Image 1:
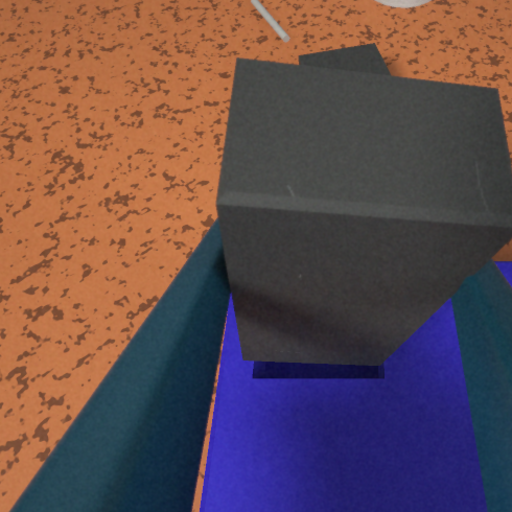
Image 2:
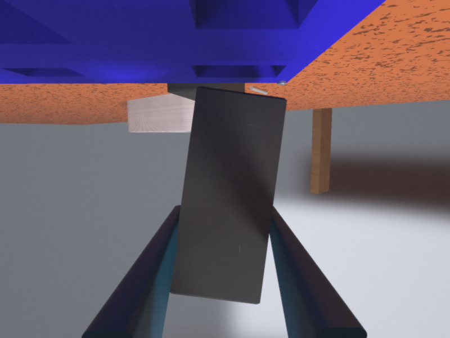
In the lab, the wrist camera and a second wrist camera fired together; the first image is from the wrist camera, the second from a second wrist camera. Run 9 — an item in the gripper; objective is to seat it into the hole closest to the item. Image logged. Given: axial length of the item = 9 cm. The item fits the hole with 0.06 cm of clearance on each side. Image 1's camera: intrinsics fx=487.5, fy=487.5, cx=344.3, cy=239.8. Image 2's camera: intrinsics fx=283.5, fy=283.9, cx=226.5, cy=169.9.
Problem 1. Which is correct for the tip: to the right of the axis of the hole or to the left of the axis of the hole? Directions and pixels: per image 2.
right

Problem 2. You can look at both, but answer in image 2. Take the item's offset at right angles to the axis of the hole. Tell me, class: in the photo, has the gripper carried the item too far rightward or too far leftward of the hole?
It has carried it too far rightward.

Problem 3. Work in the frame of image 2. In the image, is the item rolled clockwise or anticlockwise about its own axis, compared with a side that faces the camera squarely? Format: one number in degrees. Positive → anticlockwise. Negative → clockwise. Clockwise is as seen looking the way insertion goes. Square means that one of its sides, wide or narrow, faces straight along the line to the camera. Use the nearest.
-2

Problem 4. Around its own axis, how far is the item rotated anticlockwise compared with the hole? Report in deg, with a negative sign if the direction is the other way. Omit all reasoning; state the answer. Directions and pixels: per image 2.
0

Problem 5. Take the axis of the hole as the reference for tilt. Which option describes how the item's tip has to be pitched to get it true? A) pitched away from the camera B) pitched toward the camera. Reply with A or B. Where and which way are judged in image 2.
B

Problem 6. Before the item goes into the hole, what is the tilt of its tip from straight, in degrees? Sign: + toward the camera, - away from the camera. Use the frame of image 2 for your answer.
-8°

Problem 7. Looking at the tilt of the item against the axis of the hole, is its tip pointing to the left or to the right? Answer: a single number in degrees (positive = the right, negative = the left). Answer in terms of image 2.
8

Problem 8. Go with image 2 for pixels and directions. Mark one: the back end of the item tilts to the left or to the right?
left
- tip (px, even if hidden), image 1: (313, 323)
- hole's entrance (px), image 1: (319, 339)
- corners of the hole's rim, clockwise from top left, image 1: (259, 303), (381, 303), (384, 378), (252, 378)
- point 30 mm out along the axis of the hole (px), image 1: (315, 296)
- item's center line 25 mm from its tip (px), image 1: (322, 295)
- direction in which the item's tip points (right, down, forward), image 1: [-0.15, 0.43, 0.89]
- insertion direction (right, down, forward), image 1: [-0.01, 0.55, 0.84]
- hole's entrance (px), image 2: (237, 71)
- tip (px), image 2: (240, 98)
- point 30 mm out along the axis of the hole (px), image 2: (237, 137)
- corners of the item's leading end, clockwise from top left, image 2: (200, 86), (284, 97), (274, 108), (203, 98)
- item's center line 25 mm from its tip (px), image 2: (233, 151)
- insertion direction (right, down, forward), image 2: [-0.01, -0.99, -0.12]
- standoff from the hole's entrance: 12 mm
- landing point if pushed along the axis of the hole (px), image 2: (240, 72)
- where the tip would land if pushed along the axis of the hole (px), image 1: (315, 338)

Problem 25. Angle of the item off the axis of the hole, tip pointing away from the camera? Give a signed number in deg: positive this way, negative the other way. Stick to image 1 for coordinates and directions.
8

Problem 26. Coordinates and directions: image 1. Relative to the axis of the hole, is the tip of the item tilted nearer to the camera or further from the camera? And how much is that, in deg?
8 degrees further

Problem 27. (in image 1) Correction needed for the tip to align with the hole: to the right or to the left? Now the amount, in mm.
1 mm right
